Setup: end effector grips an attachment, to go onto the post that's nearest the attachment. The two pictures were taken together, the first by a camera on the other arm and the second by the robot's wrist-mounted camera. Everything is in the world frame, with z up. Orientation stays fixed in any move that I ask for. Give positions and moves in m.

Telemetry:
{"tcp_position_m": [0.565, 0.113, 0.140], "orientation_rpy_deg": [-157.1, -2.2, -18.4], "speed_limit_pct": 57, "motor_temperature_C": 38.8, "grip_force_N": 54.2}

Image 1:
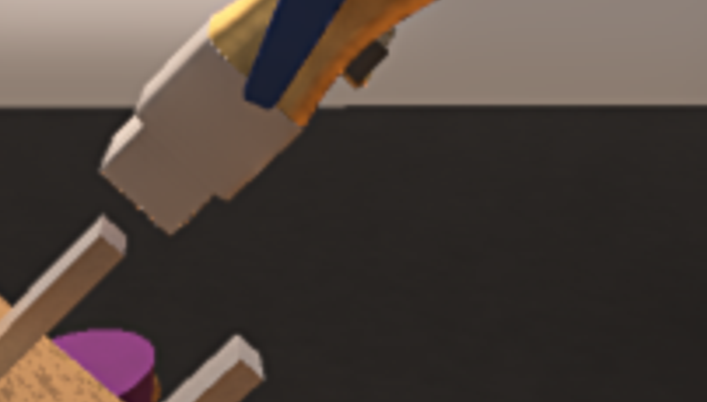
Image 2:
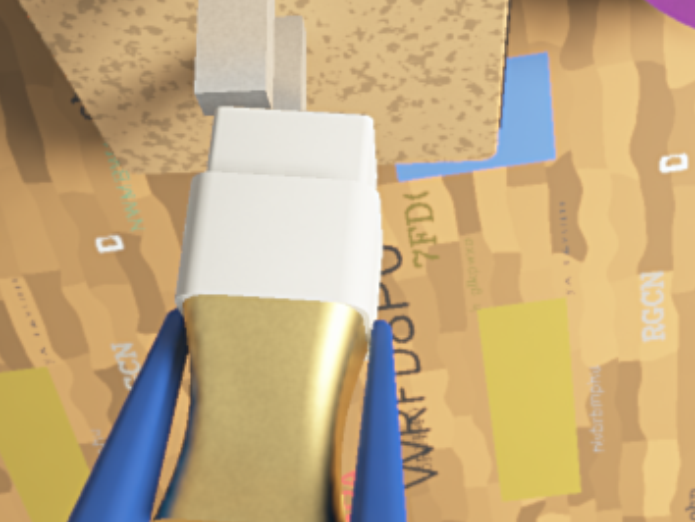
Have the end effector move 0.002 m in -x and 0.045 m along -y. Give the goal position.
[0.563, 0.068, 0.140]
